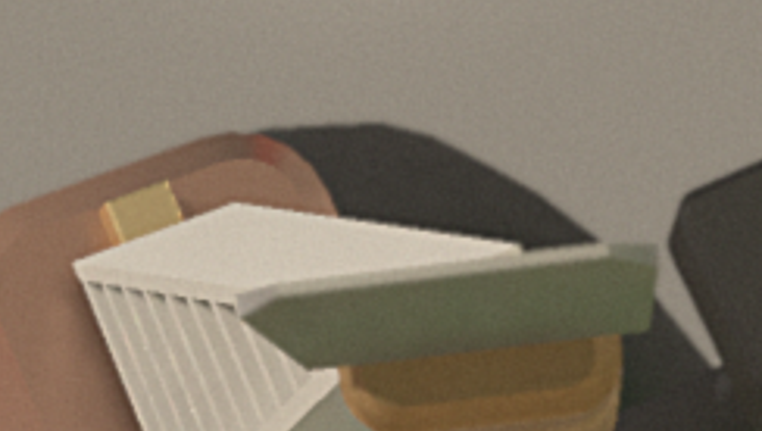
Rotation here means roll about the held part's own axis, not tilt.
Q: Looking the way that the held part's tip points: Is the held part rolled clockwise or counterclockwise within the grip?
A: Counterclockwise
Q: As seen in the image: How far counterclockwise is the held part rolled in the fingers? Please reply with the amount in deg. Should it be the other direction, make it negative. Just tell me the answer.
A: -16
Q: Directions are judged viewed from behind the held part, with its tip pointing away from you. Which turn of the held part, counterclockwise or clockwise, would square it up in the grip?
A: Clockwise
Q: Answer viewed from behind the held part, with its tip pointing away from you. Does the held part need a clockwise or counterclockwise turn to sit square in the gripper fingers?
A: Clockwise
